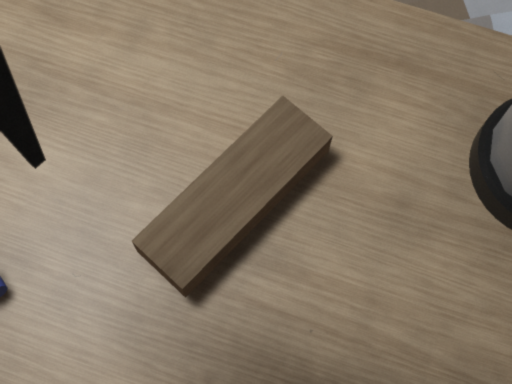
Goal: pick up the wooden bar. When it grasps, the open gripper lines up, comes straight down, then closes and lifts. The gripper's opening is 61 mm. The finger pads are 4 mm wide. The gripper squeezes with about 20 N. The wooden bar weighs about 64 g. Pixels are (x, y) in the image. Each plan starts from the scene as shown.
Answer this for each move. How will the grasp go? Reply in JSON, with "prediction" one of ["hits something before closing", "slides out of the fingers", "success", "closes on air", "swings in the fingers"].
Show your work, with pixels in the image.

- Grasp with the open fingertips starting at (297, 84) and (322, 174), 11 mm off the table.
Way in: clear.
The fingers overlap it by 11 mm from their tips.
They meet a corner or a slope.
That's too steep for friction to hold.
Answer: {"prediction": "slides out of the fingers"}

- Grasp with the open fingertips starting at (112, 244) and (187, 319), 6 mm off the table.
Way in: clear.
Between the pads: nothing. They close 5 mm to the side of it.
Answer: {"prediction": "closes on air"}
